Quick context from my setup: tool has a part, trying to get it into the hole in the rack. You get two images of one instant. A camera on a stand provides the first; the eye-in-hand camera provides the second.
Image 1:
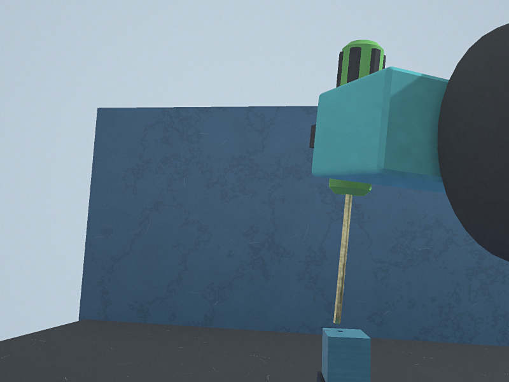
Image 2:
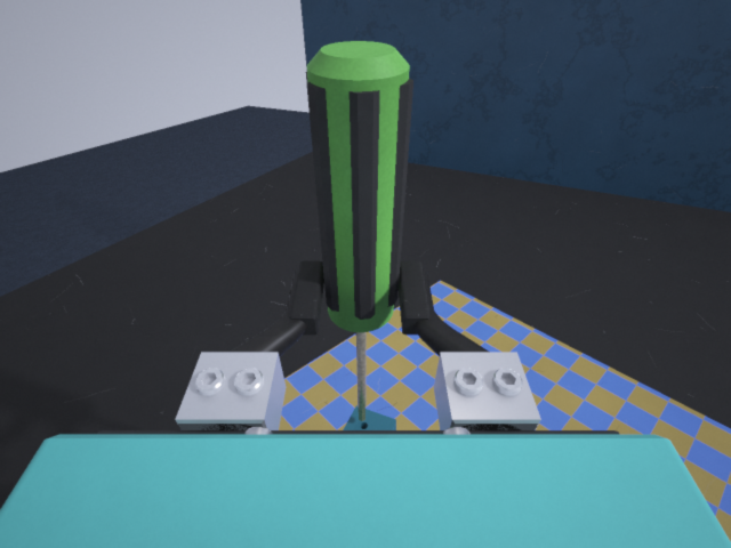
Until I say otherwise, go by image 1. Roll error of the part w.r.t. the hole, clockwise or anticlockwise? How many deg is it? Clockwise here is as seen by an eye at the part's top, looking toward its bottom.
Unclear from this view: somewhere between 18 deg anticlockwise and 55 deg anticlockwise. A closer look or another angle would help.
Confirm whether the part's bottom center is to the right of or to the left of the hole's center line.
left
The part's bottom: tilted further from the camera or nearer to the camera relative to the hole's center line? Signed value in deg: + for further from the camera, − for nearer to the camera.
+6
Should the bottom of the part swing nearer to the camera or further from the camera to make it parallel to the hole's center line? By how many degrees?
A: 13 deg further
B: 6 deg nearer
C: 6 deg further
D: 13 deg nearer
B
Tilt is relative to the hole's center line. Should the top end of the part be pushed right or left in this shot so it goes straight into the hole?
Left.
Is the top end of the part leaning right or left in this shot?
Right.
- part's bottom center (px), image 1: (336, 323)
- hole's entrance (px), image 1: (339, 331)
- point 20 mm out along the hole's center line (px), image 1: (340, 290)
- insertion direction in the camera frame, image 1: [-0.04, 0.99, -0.14]
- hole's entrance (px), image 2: (364, 425)
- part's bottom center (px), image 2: (362, 418)
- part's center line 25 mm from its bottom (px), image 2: (361, 384)
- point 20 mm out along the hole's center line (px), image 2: (362, 395)
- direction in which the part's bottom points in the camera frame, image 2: [0.00, 0.76, 0.65]
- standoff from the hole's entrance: 3.6 mm
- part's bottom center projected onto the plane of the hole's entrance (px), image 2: (362, 423)
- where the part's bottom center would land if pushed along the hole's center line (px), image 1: (336, 330)
